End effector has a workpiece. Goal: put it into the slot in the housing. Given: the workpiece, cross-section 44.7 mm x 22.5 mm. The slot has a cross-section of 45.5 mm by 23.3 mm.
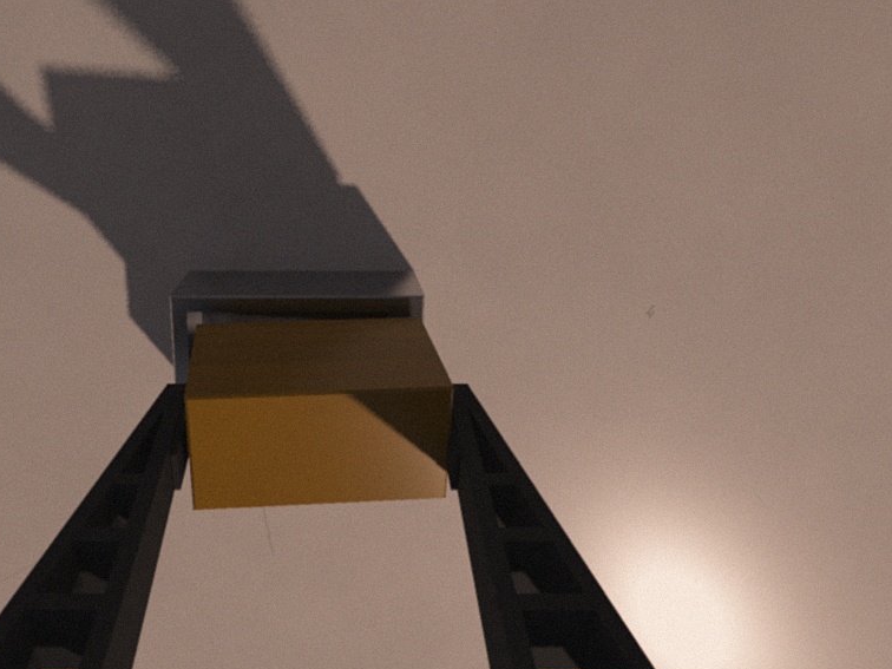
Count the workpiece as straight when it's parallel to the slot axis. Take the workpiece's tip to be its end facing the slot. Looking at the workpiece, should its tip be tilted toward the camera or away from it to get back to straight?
away
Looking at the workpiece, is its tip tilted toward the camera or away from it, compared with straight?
toward
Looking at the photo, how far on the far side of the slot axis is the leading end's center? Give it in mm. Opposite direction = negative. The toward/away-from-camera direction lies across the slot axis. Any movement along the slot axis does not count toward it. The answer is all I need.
-1
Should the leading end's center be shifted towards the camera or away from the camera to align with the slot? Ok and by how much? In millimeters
1 mm away
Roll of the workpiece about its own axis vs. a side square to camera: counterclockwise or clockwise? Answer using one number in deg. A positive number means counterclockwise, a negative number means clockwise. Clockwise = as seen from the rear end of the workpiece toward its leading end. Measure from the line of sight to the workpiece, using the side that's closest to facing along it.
-6.8
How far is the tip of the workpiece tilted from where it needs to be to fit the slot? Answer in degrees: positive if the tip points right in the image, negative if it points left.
-5.9°
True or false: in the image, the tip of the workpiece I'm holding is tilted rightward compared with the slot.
False
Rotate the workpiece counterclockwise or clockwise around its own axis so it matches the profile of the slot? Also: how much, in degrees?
0.0°
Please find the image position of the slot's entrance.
(297,365)
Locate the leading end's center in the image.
(309,370)
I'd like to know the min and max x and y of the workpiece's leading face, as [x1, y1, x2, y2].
[199, 318, 417, 420]
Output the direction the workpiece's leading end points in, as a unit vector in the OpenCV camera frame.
[-0.09, -0.39, 0.92]
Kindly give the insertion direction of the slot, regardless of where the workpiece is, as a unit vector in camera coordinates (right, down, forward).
[0.00, -0.28, 0.96]
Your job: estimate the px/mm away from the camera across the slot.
4.5
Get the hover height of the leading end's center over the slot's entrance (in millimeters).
3
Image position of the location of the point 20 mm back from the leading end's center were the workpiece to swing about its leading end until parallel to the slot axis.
(306,407)
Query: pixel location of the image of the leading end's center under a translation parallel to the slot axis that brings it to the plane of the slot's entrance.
(310,364)
